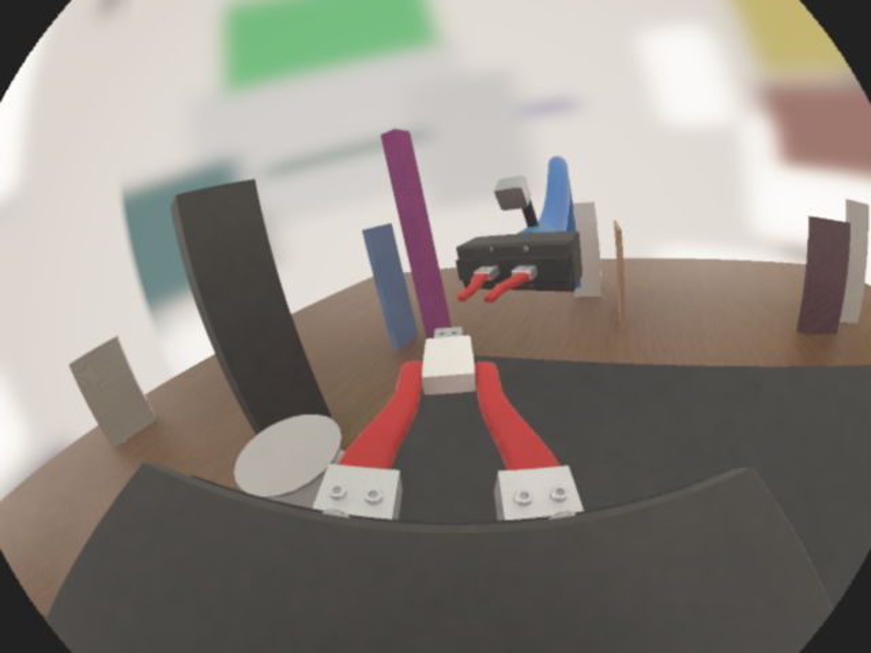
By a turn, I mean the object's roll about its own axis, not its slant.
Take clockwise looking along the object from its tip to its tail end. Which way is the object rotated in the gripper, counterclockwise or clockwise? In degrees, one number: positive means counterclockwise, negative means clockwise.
-6

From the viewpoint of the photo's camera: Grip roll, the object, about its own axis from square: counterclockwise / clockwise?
Counterclockwise

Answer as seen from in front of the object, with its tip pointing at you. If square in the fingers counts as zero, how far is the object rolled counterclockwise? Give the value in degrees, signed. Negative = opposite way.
-6
